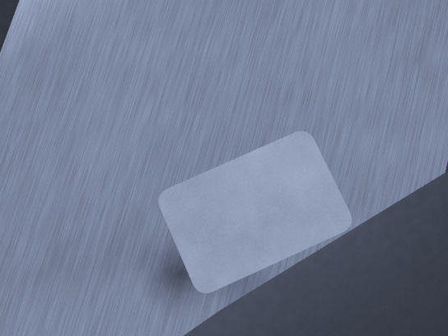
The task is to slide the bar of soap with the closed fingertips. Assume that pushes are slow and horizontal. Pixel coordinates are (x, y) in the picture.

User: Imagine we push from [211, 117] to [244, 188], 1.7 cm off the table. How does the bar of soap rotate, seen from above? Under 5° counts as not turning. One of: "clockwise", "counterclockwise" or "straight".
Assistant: straight
